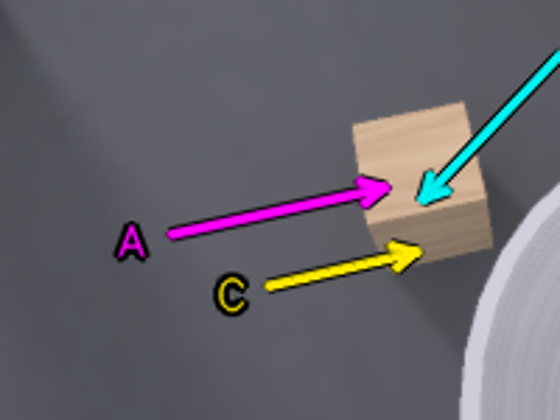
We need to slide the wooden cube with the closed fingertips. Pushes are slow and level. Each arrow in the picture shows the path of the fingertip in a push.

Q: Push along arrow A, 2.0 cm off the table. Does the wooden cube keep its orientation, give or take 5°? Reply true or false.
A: true
